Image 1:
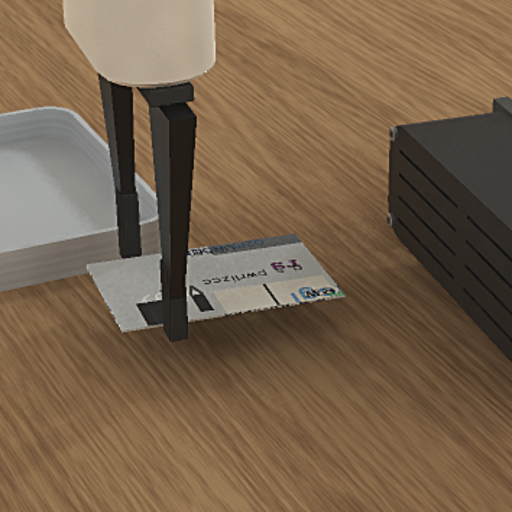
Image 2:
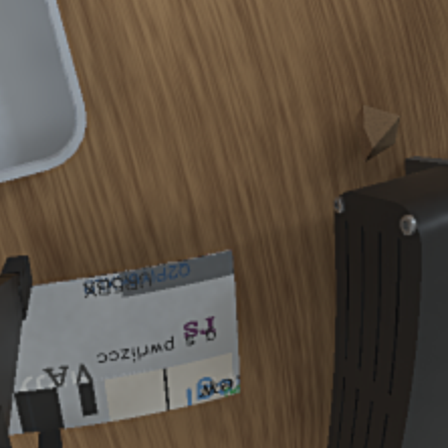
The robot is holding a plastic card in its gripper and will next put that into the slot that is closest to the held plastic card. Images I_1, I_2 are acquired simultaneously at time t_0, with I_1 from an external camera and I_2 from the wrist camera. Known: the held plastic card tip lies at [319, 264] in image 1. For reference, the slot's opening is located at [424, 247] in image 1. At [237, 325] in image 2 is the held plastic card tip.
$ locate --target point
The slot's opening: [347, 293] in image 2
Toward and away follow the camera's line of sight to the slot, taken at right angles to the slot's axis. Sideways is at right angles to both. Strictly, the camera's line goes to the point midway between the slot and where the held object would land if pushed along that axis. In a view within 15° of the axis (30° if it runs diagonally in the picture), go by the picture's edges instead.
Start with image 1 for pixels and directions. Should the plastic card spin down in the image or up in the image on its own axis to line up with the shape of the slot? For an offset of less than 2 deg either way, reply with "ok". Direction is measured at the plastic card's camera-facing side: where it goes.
ok

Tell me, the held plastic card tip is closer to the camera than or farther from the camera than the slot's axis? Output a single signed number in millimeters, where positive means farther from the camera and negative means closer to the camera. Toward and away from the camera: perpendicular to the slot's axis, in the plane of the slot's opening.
0

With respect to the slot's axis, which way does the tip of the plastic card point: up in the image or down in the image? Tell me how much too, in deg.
down, 0.2 deg

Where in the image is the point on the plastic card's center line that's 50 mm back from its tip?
[195, 283]

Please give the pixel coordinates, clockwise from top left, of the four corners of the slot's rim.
[398, 217], [453, 275], [453, 279], [398, 221]

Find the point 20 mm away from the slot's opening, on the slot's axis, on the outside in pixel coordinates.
[377, 255]

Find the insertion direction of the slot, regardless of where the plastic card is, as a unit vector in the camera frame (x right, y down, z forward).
[0.96, -0.13, 0.26]

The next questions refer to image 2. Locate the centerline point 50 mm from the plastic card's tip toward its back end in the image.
[88, 356]

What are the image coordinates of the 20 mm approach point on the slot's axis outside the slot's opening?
[300, 308]

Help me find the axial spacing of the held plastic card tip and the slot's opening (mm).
44 mm

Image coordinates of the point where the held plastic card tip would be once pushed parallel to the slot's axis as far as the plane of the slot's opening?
[347, 293]

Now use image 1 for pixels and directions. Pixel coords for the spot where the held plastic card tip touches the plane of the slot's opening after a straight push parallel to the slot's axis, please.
[424, 247]
